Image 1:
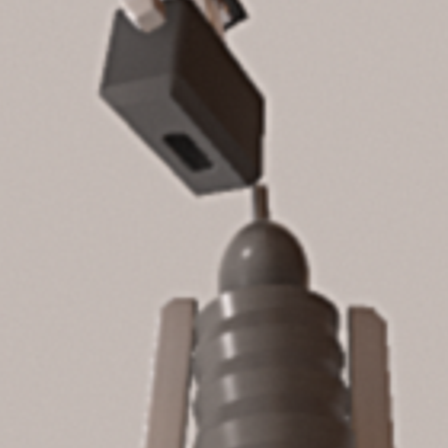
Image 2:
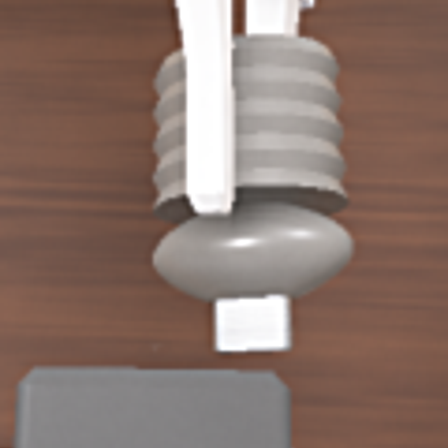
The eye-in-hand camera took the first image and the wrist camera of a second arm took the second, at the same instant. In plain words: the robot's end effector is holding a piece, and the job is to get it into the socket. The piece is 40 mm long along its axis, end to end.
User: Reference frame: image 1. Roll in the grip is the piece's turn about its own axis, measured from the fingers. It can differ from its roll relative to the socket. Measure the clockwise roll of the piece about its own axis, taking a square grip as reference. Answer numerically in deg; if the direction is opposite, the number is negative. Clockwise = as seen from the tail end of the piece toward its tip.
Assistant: 0
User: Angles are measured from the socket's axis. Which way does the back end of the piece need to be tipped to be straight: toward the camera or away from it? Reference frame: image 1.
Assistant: The back end needs to be tipped away from the camera.
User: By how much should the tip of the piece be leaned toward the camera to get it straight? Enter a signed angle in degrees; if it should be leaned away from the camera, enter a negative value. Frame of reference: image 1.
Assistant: 3°
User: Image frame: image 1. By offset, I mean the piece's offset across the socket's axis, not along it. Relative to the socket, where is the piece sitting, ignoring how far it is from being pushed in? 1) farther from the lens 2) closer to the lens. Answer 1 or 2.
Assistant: 1
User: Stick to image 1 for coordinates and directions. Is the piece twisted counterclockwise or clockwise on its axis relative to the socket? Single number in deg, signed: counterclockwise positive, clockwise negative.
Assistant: -23
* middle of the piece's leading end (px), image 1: (258, 200)
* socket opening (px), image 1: (189, 153)
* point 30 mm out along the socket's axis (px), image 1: (165, 376)
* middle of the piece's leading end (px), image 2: (253, 351)
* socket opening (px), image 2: (161, 370)
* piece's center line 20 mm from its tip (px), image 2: (248, 199)
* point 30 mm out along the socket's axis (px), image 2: (164, 129)
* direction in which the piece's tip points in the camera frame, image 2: [-0.01, 0.90, -0.43]
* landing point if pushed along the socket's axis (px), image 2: (253, 373)
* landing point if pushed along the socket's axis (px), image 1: (259, 183)
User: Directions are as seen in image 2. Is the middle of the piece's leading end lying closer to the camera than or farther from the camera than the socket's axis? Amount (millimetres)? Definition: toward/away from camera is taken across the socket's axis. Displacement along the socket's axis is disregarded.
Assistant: 7 mm farther
